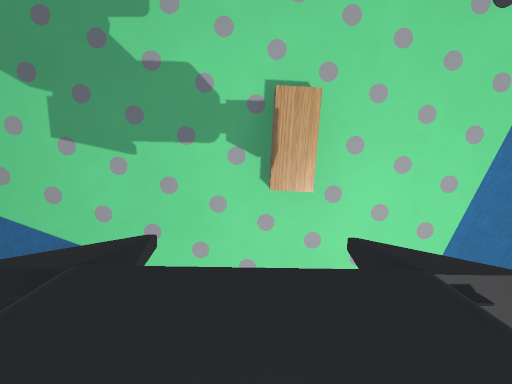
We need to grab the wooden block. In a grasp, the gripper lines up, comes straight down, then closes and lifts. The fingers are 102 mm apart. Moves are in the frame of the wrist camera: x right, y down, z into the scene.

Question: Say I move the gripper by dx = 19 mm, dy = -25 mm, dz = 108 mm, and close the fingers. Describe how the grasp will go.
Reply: It slips out as the fingers close.

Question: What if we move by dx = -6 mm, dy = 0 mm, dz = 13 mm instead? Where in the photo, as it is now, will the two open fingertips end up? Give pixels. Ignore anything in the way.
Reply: (154, 236) and (328, 239)

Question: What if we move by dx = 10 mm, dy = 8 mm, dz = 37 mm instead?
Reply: (193, 241) and (342, 244)
